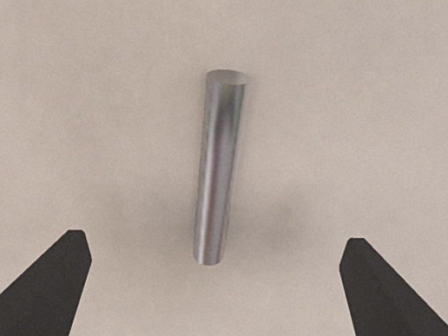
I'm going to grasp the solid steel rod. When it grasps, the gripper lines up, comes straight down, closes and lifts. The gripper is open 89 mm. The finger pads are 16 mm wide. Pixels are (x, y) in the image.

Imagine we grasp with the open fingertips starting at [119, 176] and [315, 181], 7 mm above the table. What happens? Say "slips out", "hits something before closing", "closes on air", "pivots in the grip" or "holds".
holds
